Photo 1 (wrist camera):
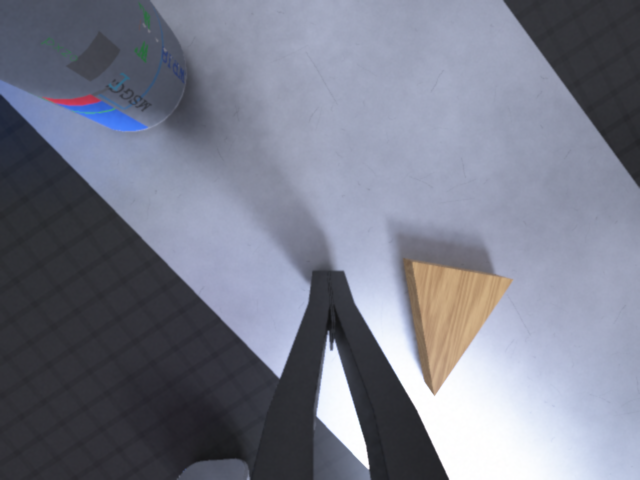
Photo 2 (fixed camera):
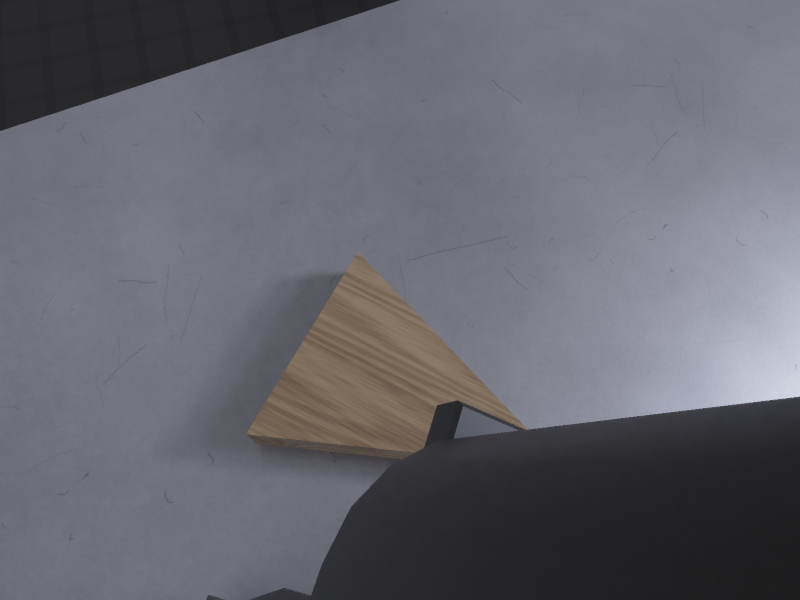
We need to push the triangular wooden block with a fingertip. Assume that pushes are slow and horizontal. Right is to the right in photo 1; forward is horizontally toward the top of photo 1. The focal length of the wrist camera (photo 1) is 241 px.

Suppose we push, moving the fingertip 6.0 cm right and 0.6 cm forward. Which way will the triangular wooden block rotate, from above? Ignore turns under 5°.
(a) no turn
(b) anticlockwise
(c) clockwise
c

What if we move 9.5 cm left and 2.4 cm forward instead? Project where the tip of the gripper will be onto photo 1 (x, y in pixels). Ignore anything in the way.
(160, 242)

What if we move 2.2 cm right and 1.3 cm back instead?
(364, 304)
